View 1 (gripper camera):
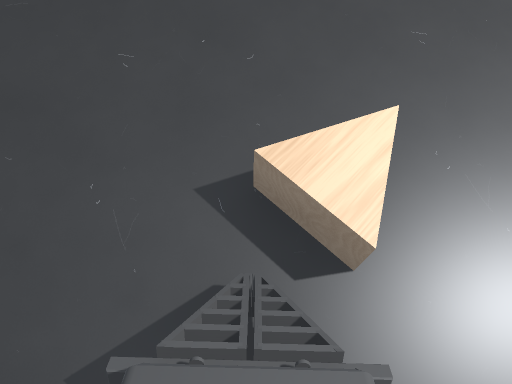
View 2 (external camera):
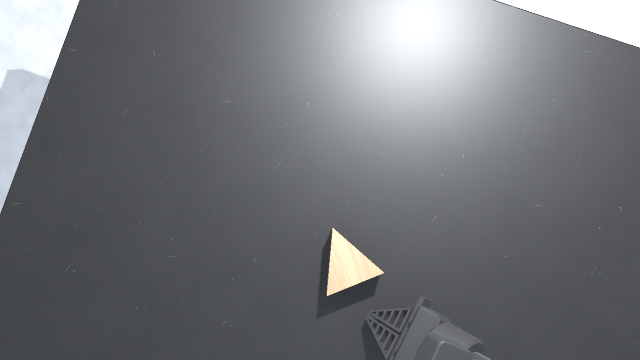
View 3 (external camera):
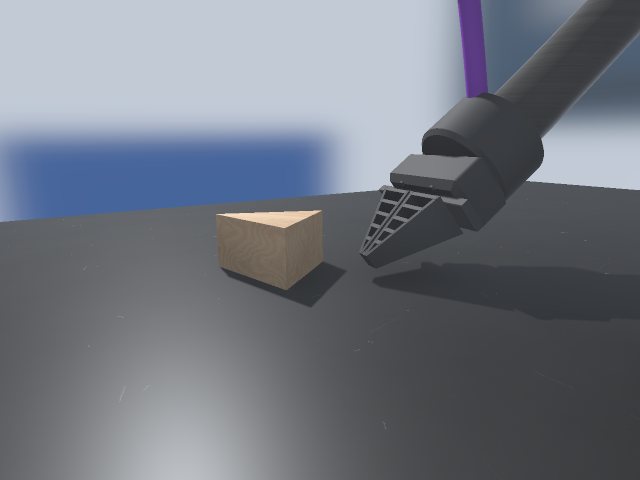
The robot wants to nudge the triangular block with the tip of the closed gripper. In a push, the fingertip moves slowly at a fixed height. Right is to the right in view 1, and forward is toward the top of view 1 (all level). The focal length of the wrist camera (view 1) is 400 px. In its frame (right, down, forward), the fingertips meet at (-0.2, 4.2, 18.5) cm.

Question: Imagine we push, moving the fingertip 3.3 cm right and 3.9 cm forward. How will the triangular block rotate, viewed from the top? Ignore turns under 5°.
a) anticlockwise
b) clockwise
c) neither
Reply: c

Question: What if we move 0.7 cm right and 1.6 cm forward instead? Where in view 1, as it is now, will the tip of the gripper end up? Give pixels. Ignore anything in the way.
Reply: (267, 249)

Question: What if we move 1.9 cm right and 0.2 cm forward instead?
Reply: (293, 278)

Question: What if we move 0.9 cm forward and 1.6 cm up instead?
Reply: (252, 254)
